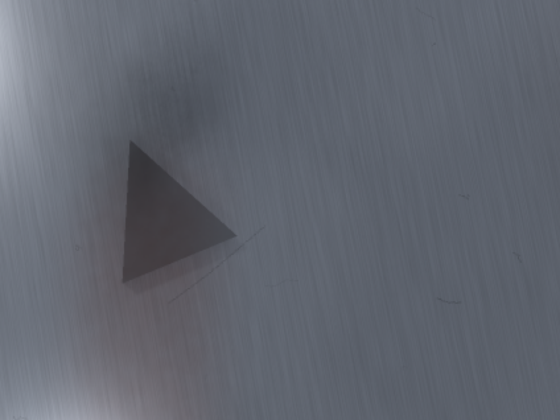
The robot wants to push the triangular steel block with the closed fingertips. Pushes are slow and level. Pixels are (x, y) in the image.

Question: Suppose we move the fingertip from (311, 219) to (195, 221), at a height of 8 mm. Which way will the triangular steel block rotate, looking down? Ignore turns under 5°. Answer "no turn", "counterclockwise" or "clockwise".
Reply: clockwise
